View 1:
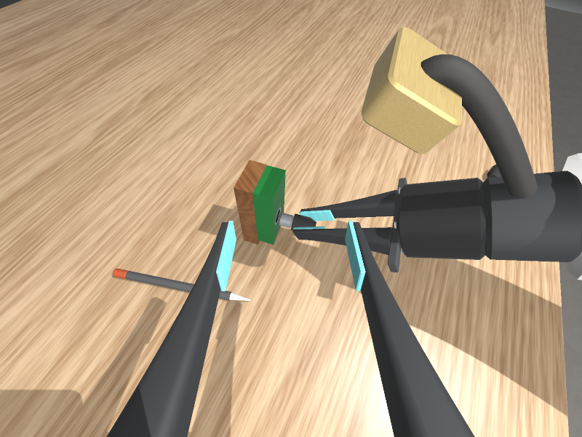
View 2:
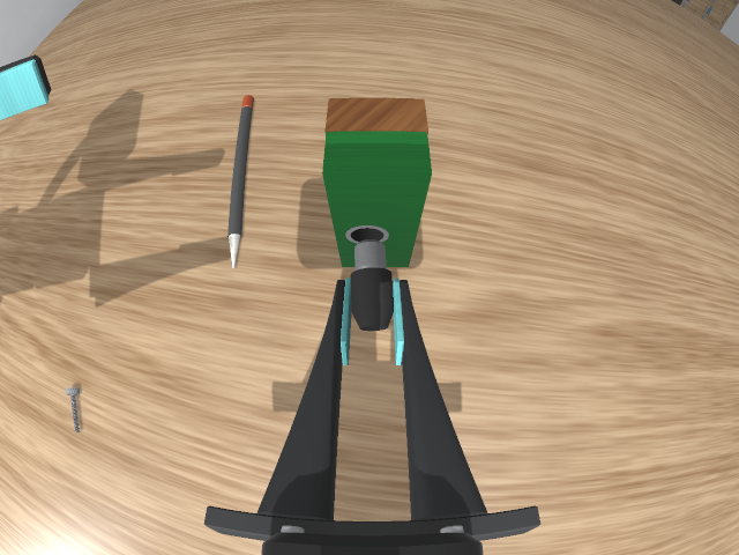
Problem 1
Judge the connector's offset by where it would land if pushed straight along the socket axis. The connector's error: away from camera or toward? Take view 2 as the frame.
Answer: Away from the camera.
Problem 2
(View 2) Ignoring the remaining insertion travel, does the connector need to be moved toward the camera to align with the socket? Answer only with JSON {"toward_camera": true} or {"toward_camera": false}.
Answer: {"toward_camera": true}
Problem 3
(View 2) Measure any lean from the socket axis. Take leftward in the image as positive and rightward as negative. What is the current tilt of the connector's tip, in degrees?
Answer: 3°
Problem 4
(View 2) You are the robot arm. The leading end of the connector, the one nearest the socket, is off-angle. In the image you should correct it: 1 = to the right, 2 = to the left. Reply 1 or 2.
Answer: 1
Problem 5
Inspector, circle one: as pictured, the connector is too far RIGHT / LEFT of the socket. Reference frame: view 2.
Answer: Right
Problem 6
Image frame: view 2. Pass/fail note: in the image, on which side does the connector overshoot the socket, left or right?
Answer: Right
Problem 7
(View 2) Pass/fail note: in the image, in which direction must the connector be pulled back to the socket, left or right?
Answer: Left
